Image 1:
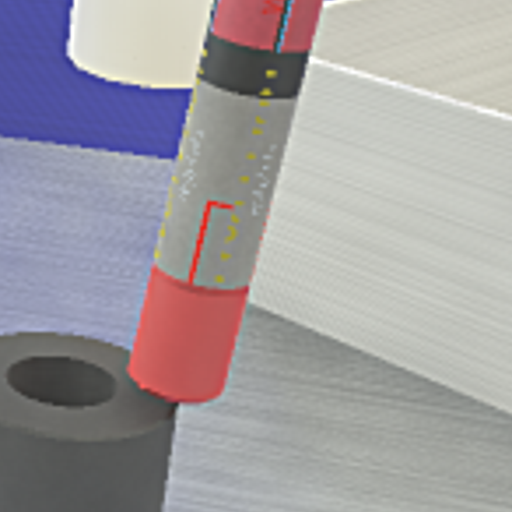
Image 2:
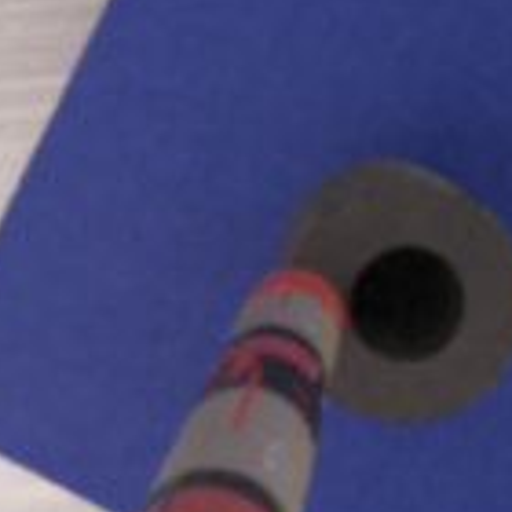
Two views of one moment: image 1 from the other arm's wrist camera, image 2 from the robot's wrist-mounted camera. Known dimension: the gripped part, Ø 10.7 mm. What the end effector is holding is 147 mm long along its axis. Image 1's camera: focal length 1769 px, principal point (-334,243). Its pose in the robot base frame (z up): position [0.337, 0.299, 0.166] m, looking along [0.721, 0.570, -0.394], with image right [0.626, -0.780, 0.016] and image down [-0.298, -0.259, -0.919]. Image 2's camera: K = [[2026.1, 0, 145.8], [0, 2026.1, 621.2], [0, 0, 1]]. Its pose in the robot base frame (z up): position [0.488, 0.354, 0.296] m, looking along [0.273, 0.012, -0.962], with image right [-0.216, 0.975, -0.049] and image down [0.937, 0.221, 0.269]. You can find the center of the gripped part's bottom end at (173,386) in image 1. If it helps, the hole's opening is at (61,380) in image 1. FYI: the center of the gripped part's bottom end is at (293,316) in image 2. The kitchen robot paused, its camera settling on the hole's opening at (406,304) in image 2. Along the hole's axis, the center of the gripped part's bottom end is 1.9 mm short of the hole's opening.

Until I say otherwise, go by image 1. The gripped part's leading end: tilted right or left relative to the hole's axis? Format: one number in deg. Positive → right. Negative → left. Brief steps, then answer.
Leading end at (173,386)
30 mm back along its center line: (234,138)
If it were straight, that would be at (209,137)
The difference has a component of 24.8 px right
At about 9.69 px/mm, that's 24.8 / 9.69 = 2.6 mm
Its tail end leans asin(2.6 / 30) = 5° that way, so its leading end points left
Answer: -5
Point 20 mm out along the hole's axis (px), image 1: (80,222)
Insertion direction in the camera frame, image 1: [-0.02, 0.92, 0.39]
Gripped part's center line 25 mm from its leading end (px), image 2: (278,359)
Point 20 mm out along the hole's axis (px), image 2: (421,328)
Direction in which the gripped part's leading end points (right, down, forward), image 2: [0.13, -0.31, 0.94]
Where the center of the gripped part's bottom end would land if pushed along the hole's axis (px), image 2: (293,314)
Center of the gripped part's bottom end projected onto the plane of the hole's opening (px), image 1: (171,400)
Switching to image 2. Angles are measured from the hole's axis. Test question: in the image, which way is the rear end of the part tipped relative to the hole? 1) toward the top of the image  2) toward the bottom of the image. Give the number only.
2
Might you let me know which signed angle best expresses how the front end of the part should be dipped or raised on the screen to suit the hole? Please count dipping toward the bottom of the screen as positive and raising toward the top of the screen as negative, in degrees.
+3°
